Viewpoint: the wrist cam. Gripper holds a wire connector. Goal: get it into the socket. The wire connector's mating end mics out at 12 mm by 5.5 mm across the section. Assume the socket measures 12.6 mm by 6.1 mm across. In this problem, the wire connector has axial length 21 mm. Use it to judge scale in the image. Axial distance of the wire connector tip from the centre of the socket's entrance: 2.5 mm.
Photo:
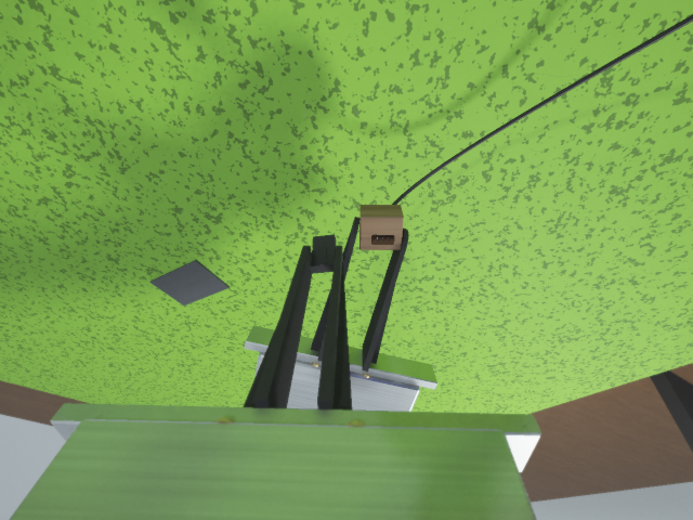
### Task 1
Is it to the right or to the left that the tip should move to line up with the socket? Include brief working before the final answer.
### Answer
Tip at (324, 238), socket at (382, 239)
Gap along the axis ≈ 2.5 mm
Pushed straight in, it lands at (324, 236)
Its miss has a component of 58.1 px to the left
Scale that way ≈ 1.83 px/mm
Offset = 58.1 / 1.83 = 31.7 mm
Answer: Right
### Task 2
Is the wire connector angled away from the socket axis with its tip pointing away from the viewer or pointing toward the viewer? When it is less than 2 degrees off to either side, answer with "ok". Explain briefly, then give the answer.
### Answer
Tip at (324, 238)
20 mm back along its center line: (324, 267)
If it were straight, that would be at (320, 258)
The difference has a component of 10.3 px away from the viewer
At about 1.68 px/mm, that's 10.3 / 1.68 = 6.1 mm
Its tail end leans asin(6.1 / 20) = 18° that way, so its tip points toward the viewer
Answer: Toward
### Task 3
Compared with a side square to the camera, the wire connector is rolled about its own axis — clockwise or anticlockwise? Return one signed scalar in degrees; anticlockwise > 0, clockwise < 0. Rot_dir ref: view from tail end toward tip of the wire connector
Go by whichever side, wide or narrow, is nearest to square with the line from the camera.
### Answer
10
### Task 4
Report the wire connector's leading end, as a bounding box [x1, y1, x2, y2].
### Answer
[312, 233, 336, 243]
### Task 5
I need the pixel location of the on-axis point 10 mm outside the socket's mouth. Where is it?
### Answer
(383, 249)
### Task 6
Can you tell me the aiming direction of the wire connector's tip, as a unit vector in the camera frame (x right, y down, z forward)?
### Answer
[-0.03, -0.77, 0.63]
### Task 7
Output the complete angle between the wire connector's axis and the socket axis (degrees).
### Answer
18 degrees
